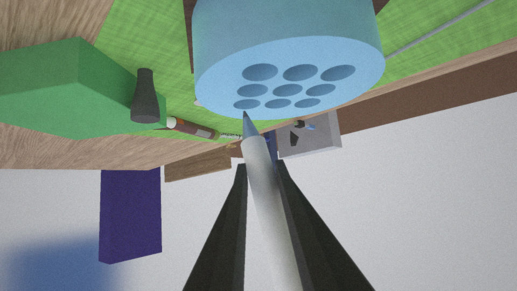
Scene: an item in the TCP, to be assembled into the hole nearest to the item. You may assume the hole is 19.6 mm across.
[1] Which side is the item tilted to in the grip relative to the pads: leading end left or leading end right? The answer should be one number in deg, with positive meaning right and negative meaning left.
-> -9
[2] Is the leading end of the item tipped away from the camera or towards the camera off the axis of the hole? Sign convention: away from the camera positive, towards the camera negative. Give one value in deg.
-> 20
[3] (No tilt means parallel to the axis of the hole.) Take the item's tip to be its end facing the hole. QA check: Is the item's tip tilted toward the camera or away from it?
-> The tip is tilted 20° away from the camera.
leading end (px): [244, 111]
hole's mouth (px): [246, 104]
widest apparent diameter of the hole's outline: 28 px
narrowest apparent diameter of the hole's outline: 10 px
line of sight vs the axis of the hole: 69°
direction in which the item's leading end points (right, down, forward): [-0.24, -0.83, 0.51]
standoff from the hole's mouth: 5.7 mm
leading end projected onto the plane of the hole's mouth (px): [243, 103]
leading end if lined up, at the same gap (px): [247, 112]
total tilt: 21°
